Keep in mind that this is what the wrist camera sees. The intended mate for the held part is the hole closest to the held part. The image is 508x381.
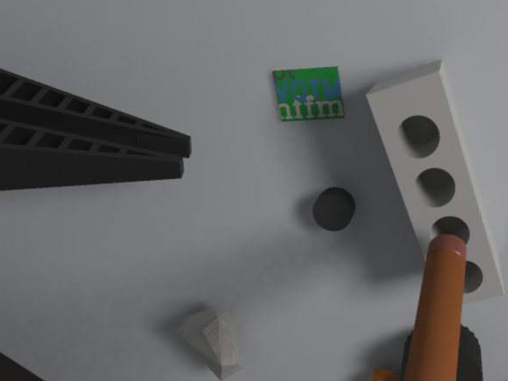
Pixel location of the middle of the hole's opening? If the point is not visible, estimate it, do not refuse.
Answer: (449, 234)
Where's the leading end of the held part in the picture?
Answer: (447, 248)
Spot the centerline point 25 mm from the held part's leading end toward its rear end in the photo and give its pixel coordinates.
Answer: (442, 287)
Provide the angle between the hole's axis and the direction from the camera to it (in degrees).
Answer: 24
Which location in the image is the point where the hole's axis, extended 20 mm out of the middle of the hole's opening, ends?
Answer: (449, 254)
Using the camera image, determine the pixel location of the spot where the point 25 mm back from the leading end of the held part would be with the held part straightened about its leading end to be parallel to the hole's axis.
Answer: (446, 276)
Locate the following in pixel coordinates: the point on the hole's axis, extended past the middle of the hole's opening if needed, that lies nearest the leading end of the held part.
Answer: (449, 246)
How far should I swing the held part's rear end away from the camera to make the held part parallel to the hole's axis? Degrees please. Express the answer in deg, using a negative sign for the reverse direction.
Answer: -13
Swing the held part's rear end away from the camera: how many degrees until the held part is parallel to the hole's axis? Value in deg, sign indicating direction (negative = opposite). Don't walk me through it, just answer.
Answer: -13
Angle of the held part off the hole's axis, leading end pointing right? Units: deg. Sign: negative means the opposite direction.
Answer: +4
